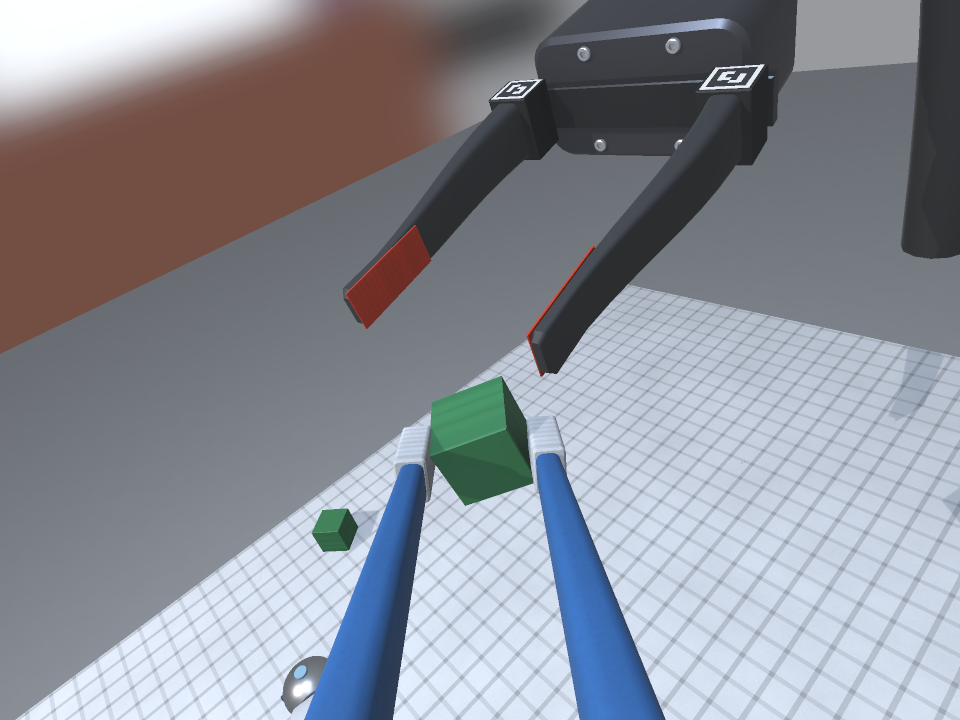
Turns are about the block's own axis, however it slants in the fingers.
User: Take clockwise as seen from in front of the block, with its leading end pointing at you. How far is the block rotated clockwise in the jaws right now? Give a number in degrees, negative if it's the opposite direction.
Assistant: 20
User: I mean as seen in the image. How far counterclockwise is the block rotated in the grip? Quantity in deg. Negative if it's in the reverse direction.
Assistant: 20
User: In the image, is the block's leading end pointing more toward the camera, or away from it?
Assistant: away
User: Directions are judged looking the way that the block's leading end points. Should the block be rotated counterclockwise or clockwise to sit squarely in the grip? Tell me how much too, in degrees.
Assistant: clockwise, 20°
